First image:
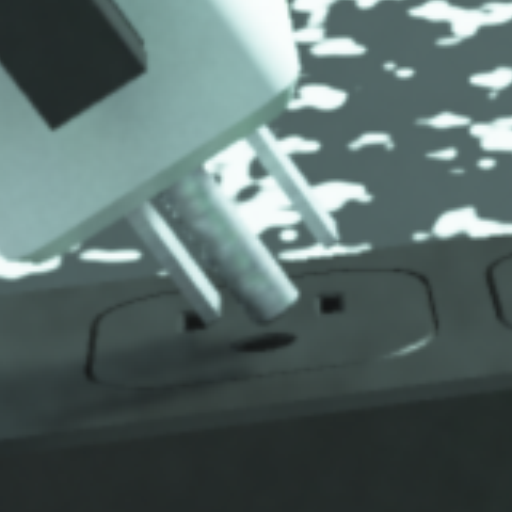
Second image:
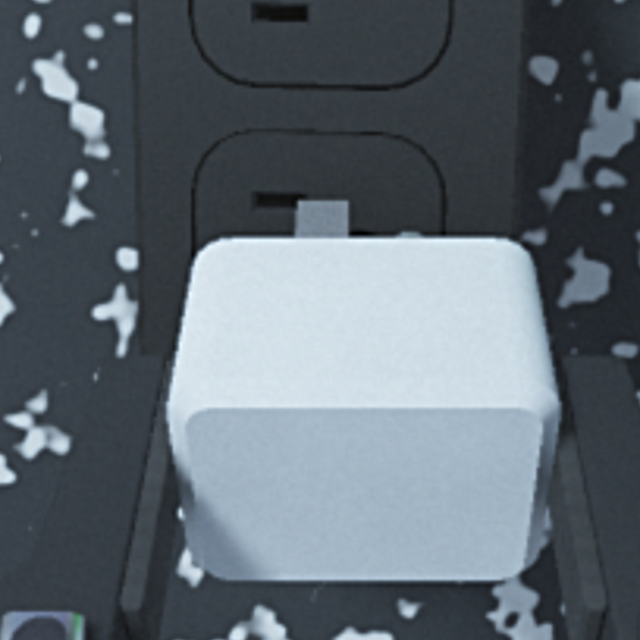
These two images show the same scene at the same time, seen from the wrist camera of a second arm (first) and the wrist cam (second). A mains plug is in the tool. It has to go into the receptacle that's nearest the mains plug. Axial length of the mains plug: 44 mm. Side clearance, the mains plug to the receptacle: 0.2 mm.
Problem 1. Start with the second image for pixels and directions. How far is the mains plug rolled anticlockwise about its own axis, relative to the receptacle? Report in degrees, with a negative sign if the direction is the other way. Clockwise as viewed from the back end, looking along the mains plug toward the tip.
1
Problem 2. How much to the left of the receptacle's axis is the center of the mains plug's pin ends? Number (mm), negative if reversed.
-6.4
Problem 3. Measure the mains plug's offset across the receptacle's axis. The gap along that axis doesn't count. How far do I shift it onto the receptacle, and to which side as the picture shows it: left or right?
6.4 mm to the left
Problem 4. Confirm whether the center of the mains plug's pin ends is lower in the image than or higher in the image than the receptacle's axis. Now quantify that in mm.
1.6 mm higher
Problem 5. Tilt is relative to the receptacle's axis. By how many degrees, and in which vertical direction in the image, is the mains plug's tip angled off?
27° up
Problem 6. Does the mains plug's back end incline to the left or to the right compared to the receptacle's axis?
right
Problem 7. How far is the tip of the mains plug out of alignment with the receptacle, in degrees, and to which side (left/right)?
2 degrees, left
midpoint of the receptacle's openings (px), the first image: (262, 325)
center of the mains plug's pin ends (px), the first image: (275, 292)
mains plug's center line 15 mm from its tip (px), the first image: (178, 160)
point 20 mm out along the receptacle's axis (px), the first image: (231, 115)
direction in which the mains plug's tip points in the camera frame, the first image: [0.48, 0.77, 0.42]
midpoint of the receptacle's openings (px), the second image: (317, 250)
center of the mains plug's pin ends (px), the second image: (363, 244)
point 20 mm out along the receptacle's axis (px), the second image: (303, 279)
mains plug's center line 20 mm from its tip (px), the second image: (363, 346)
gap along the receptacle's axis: 4.7 mm
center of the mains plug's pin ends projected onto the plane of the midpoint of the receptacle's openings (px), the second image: (365, 238)
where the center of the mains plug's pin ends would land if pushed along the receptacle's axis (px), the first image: (282, 341)
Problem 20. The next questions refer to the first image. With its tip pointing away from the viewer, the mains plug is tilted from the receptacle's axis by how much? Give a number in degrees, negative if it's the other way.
3
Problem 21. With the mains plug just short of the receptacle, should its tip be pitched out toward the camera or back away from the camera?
Out toward the camera
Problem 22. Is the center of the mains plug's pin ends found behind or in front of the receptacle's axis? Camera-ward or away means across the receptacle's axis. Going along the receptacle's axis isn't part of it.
in front
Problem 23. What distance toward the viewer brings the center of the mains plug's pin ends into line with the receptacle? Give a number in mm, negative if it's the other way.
-6.4
